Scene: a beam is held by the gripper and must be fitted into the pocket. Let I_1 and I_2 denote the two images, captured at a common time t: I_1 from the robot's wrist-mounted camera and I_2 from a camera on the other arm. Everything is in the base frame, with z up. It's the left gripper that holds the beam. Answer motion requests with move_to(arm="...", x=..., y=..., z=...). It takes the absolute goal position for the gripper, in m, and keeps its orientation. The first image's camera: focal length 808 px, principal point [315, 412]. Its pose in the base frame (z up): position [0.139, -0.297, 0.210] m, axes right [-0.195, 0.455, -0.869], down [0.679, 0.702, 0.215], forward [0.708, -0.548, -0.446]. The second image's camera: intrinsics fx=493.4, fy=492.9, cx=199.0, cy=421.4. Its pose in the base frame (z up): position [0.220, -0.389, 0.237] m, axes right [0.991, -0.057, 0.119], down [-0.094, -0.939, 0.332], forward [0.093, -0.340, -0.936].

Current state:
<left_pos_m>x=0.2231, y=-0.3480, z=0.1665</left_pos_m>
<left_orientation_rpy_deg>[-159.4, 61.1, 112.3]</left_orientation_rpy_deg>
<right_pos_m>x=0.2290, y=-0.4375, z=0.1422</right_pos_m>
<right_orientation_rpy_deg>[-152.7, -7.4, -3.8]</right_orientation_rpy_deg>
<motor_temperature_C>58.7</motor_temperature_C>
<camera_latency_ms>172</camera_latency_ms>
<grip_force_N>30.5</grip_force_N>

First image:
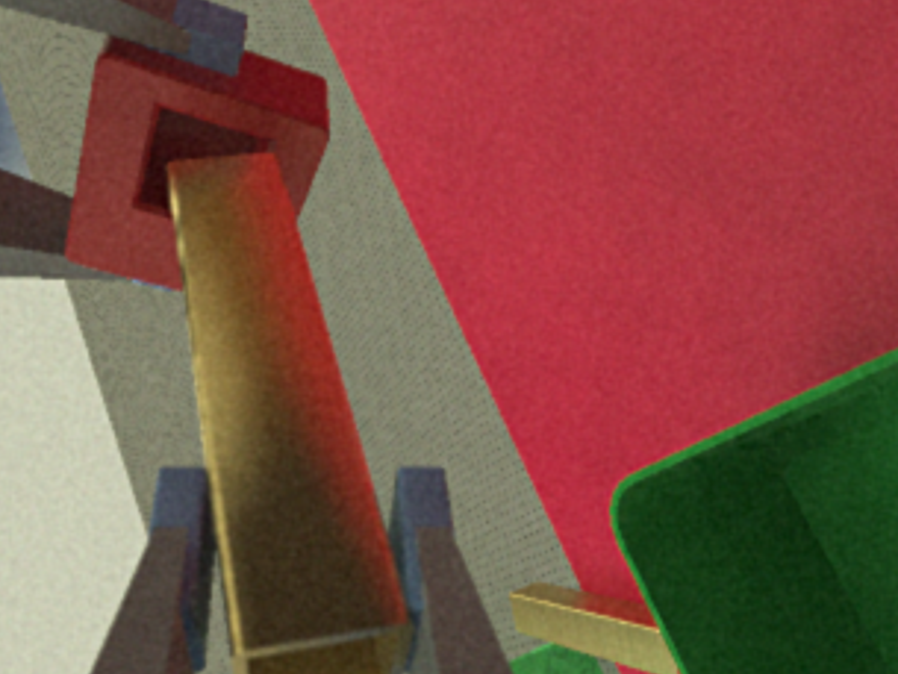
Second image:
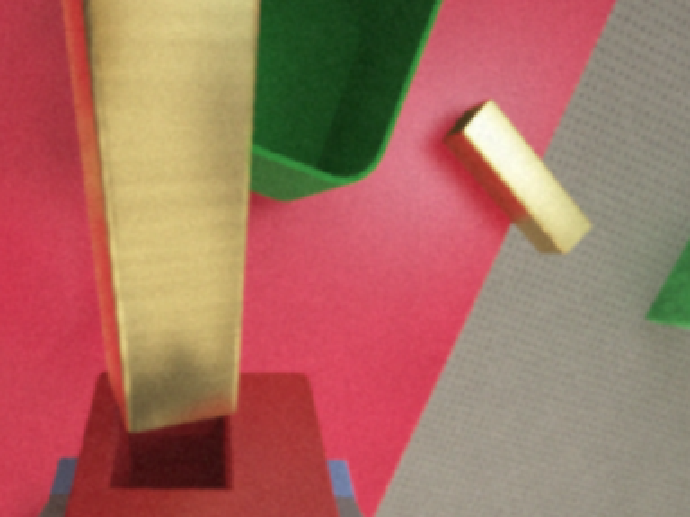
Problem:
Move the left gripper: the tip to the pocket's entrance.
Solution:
move_to(arm="left", x=0.2224, y=-0.3570, z=0.1678)

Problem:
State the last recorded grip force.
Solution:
30.5 N

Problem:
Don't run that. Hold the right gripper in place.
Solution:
move_to(arm="right", x=0.2290, y=-0.4375, z=0.1422)
